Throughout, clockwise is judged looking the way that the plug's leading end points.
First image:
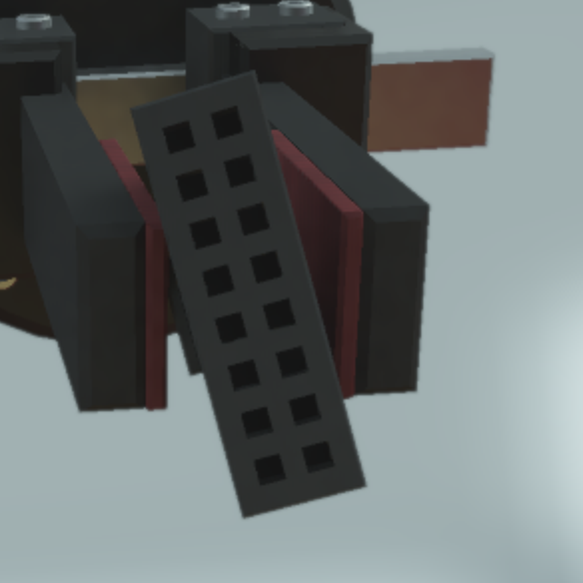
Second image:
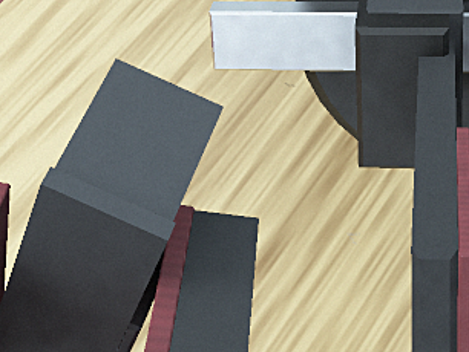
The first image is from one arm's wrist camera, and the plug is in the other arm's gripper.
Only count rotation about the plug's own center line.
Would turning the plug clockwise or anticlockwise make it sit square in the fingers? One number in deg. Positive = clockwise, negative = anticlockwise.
-13
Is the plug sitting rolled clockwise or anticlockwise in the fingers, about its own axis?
clockwise
